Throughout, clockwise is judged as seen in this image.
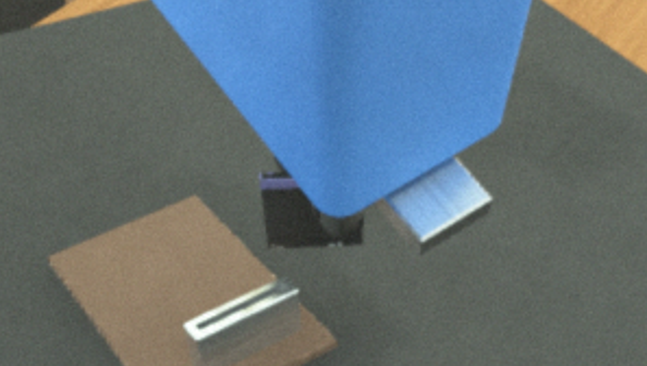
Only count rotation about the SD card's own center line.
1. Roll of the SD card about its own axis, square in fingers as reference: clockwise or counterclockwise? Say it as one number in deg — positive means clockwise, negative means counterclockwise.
32
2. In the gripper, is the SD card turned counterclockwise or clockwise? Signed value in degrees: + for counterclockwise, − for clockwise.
-32
